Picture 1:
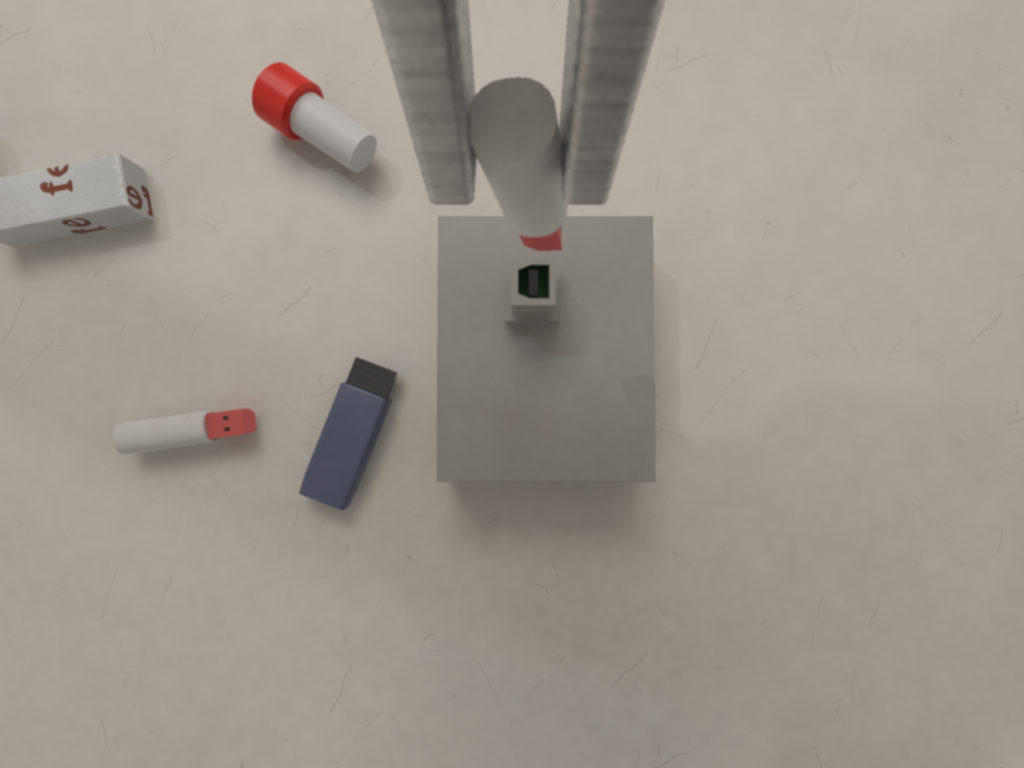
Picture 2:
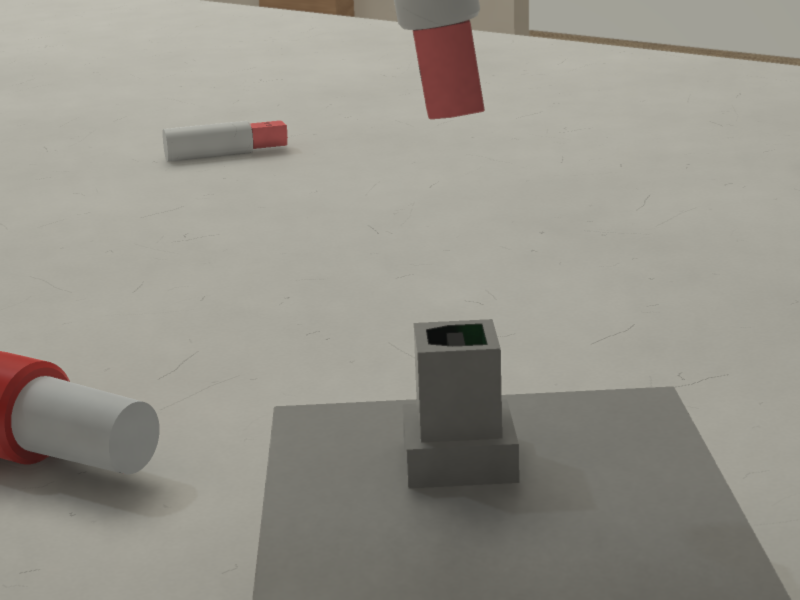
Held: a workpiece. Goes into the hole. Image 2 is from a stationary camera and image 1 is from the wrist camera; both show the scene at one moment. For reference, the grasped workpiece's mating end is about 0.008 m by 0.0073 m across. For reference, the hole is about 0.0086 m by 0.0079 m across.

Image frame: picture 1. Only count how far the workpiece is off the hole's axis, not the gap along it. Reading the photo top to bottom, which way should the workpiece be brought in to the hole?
Toward the bottom

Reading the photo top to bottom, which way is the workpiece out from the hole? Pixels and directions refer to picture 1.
Toward the top

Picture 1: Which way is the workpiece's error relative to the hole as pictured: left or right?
Right

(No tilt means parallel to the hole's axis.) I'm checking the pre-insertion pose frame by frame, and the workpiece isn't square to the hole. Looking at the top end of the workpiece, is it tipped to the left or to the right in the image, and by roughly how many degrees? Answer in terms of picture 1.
To the left, about 8°

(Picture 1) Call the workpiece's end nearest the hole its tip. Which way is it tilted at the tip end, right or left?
right
